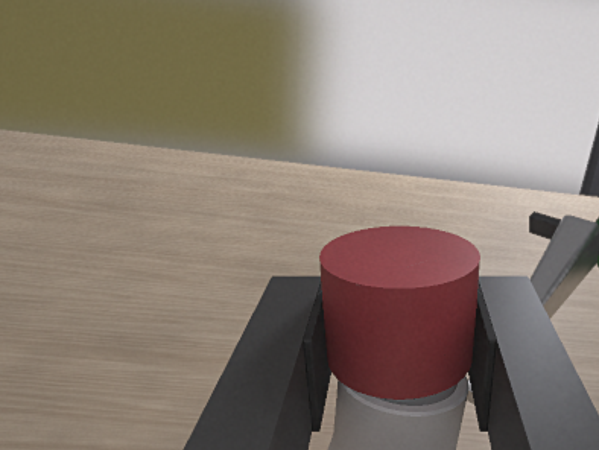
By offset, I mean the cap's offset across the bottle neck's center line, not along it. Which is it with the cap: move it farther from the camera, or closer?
Move it closer to the camera, 4 mm.
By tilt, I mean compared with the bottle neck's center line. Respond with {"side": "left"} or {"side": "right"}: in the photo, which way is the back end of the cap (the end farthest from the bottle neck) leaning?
{"side": "left"}
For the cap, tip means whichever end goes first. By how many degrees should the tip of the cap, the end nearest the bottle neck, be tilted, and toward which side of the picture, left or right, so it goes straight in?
7° to the left
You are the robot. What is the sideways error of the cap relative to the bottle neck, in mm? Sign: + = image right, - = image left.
-2 mm
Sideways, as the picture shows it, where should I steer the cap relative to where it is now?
Further right
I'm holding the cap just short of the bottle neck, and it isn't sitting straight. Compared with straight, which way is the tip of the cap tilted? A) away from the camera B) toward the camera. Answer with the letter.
A
